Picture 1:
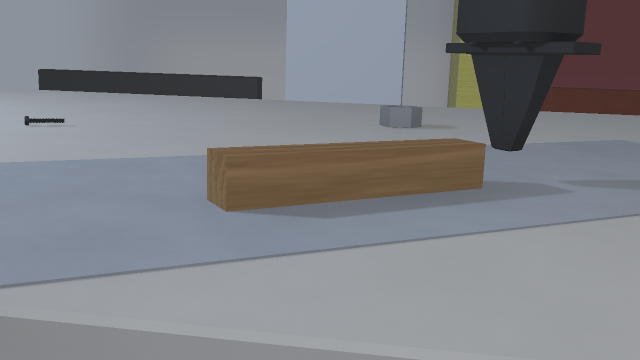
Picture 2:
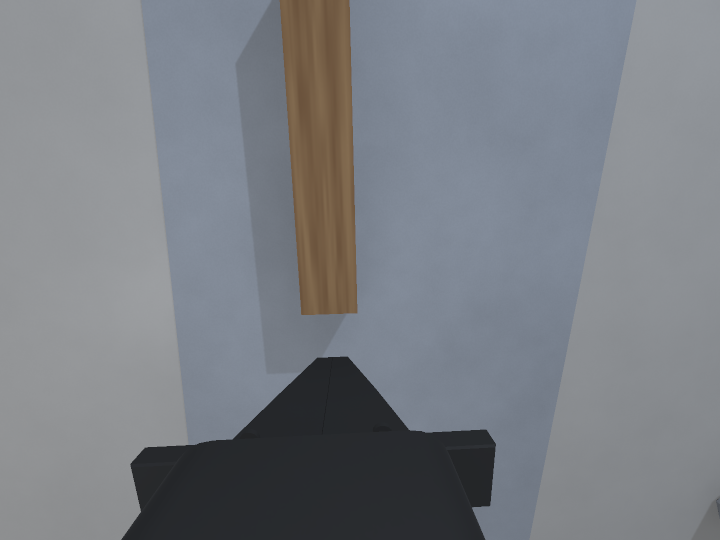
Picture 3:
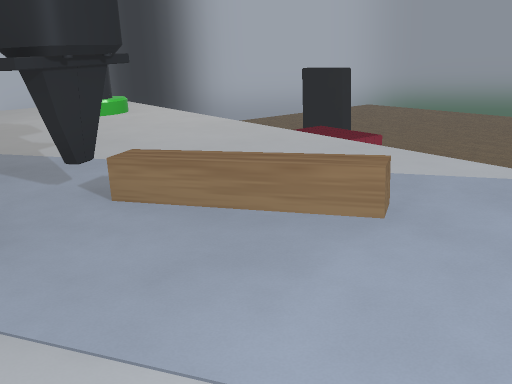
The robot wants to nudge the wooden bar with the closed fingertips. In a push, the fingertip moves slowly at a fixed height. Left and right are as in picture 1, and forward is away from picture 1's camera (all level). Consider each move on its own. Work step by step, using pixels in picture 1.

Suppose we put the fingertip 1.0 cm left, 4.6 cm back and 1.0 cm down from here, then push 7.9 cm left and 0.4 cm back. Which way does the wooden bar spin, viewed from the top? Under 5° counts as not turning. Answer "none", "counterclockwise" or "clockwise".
Center of mass: (356, 169)
Path: (511, 180) to (357, 177)
The line of the push goes through the center of mass.
The fingertip meets that side 64° from head-on, so it slides along it, and the force ends up right of the center of mass.
That turns it counterclockwise.
Answer: counterclockwise

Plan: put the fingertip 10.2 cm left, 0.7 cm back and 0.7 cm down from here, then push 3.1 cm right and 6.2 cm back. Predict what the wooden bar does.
Center of mass: (356, 169)
Path: (329, 157) to (396, 180)
Looking along the push, its line passes 0.7 cm left of the center of mass.
Pushing on the left turns it clockwise.
Answer: It slides, and turns clockwise by about 35° (seen from above).

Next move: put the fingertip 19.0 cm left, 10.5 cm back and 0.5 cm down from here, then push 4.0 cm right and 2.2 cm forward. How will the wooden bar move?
Center of mass: (356, 169)
Path: (121, 182) to (225, 175)
The line of the push goes through the center of mass.
That leaves almost no lever to turn it.
Answer: It slides along with almost no turn.

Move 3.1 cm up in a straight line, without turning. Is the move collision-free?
Path of the gripper's tip: (506, 149) to (511, 95)
Height above the table: 1.8 cm to 4.9 cm
Nothing is in the way.
Answer: Yes.
